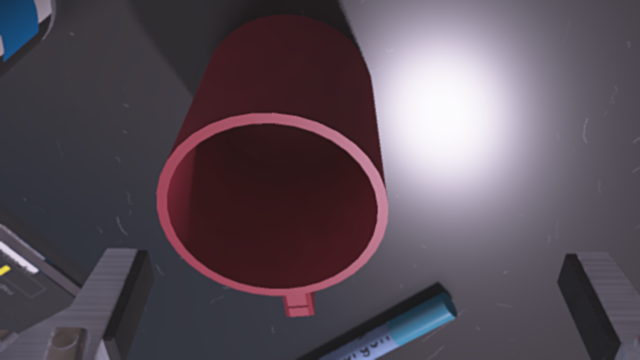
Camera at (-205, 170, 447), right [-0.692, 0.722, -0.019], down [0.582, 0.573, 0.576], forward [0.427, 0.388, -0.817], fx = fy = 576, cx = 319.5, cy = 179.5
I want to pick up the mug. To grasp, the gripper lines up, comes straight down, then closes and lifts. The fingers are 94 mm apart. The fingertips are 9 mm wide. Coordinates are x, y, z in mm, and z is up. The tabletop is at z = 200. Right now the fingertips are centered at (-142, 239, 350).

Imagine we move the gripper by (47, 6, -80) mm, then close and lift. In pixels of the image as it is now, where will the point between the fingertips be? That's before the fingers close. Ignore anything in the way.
(270, 192)

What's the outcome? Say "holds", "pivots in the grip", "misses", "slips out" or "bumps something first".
holds

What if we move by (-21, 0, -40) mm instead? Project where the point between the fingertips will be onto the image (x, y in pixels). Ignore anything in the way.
(406, 121)

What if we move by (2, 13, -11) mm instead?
(382, 265)

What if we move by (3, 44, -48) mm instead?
(437, 238)

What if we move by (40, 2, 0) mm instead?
(250, 348)

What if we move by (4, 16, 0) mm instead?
(388, 309)

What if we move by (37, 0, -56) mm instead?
(270, 207)

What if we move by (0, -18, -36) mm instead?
(303, 136)

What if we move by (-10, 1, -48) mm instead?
(375, 135)
